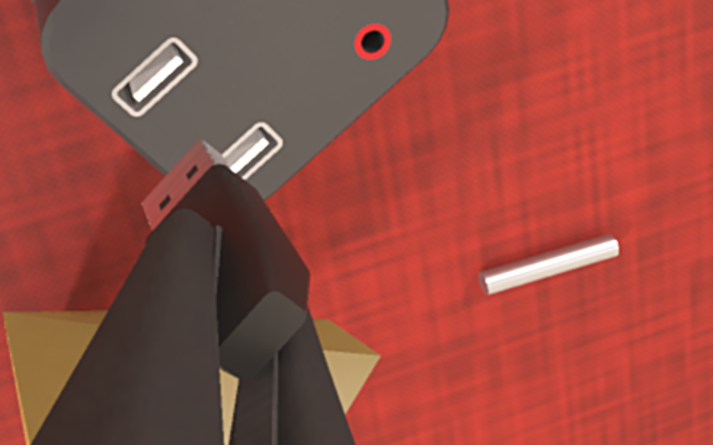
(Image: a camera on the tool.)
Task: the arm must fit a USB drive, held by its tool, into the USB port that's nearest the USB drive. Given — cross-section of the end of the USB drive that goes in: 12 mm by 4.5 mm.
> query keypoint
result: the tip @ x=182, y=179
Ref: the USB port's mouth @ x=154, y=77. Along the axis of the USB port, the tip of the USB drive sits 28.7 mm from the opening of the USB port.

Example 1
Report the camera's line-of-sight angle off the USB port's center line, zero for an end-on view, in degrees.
26°

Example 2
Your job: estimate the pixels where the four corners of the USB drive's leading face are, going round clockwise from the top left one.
x=199, y=137, x=223, y=155, x=164, y=220, x=140, y=202

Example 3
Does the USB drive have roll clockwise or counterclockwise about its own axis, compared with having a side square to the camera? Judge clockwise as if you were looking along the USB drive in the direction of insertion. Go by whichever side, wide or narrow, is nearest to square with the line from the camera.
counterclockwise

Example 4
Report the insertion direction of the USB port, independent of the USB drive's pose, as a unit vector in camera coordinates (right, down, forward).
[-0.26, -0.36, 0.90]

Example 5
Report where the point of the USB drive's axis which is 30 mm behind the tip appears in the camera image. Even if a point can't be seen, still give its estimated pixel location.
x=238, y=292

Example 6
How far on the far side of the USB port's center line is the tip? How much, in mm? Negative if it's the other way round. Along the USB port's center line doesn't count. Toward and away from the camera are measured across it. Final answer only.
2.0

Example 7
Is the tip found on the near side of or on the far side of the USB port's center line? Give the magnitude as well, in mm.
far side, 2.0 mm

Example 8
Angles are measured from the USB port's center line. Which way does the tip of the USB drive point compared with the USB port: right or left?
Left

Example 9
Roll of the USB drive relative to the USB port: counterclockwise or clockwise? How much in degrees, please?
counterclockwise, 4°

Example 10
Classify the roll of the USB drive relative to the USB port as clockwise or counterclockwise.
counterclockwise

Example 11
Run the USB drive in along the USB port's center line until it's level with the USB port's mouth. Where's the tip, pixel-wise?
x=150, y=90

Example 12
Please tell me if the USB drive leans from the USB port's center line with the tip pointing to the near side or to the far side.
far side

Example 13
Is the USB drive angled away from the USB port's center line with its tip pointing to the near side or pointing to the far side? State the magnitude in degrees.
far side, 5°

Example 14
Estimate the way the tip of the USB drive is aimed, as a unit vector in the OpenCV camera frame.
[-0.28, -0.27, 0.92]
